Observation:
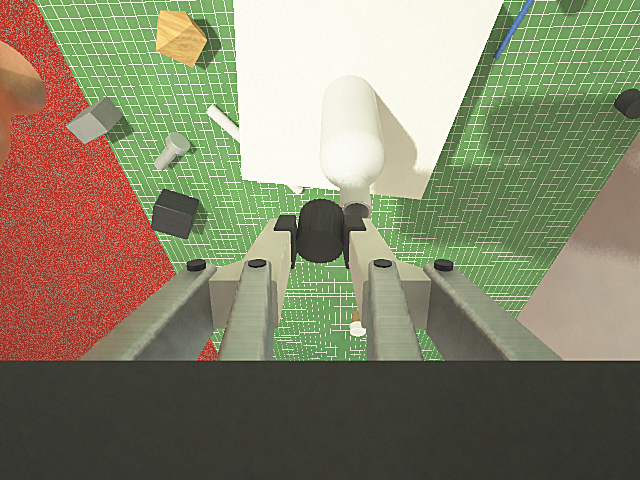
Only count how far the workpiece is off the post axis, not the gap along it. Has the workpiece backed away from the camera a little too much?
No
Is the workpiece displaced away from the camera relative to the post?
No
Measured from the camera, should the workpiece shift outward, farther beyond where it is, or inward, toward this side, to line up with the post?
Outward
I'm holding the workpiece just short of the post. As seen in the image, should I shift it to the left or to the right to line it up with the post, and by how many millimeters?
To the right, 15 mm
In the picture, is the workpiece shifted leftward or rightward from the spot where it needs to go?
It's shifted leftward.
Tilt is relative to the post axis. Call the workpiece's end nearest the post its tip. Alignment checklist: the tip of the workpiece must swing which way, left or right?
left
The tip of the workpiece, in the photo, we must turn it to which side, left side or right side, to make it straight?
left
